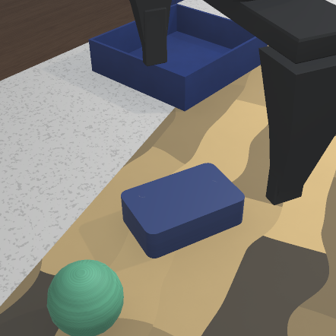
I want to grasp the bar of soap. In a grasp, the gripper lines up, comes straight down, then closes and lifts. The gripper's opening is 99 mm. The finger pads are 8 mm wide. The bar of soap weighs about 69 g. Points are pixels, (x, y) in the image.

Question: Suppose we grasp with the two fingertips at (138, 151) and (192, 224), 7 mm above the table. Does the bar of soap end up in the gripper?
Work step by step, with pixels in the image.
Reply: Way in: a finger hits the bar of soap at (189, 214).
Answer: No
